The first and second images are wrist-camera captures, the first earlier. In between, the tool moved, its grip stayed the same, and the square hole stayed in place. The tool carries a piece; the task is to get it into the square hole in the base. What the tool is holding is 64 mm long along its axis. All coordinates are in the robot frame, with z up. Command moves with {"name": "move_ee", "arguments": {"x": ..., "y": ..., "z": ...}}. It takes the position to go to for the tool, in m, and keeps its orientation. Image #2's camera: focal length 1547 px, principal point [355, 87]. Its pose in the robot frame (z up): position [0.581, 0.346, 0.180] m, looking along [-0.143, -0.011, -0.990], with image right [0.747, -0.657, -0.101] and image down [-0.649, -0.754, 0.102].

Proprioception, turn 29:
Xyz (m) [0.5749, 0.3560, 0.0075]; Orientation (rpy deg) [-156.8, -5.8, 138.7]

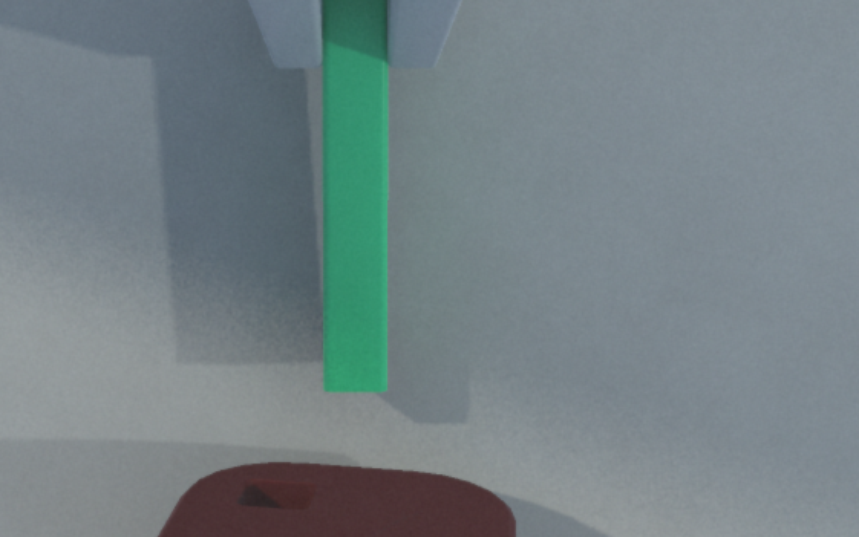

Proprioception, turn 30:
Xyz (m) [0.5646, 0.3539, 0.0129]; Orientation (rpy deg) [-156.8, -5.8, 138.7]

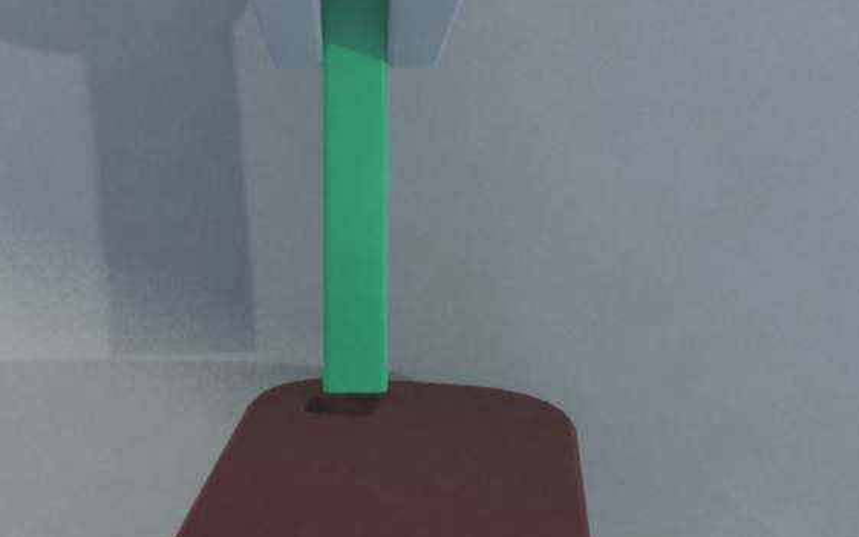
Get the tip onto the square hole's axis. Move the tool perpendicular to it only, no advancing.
{"name": "move_ee", "arguments": {"x": 0.5638, "y": 0.3547, "z": 0.0165}}
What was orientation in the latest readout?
[-156.8, -5.8, 138.7]
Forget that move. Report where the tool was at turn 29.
[0.5749, 0.3560, 0.0075]
